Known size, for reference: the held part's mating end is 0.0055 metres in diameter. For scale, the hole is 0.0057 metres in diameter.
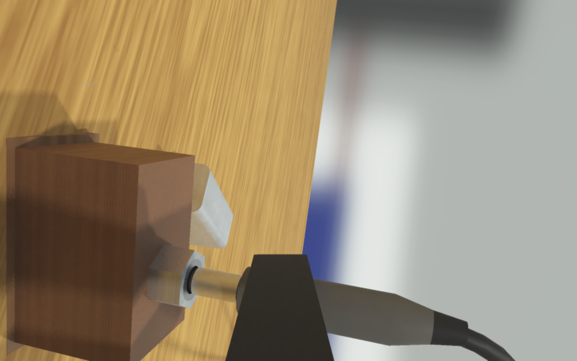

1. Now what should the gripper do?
It's lined up and straight, so push it straight in.
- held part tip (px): [193, 280]
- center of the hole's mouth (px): [192, 279]
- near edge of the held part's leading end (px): [189, 279]
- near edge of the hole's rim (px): [187, 278]
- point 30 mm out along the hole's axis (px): [338, 308]
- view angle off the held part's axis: 68°
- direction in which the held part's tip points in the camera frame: [-0.97, -0.14, 0.20]
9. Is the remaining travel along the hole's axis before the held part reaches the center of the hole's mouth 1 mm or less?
yes
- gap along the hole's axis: 0.2 mm
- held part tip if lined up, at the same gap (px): [193, 279]
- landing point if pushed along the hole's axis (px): [192, 280]
